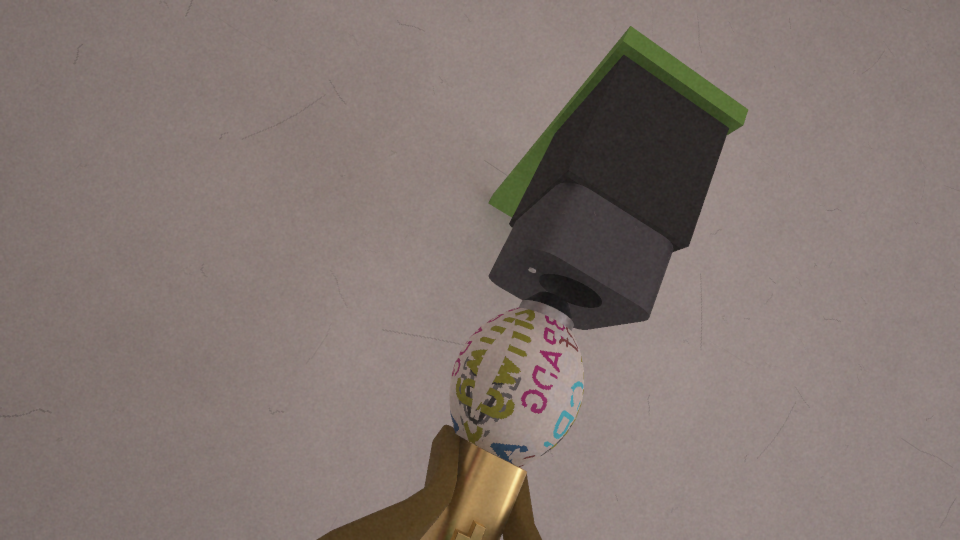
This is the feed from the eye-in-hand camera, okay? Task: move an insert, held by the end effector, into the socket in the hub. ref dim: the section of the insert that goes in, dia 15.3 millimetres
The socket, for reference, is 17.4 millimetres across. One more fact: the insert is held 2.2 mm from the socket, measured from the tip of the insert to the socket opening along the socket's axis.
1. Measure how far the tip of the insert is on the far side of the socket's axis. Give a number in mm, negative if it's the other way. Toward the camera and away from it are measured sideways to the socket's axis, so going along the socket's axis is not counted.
4.9

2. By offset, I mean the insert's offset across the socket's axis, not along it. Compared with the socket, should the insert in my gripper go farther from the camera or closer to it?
It should go closer to the camera.

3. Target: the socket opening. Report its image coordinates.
(569, 291)

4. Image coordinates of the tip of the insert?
(553, 299)

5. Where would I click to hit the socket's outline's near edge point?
(574, 279)

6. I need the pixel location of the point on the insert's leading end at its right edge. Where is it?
(568, 306)

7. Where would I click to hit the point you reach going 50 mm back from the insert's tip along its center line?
(472, 483)

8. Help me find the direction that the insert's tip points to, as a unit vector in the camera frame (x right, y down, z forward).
[0.43, -0.84, 0.31]

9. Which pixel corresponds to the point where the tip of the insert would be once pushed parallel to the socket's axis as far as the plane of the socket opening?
(556, 292)

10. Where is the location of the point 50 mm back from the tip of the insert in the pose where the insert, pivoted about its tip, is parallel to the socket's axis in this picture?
(472, 483)
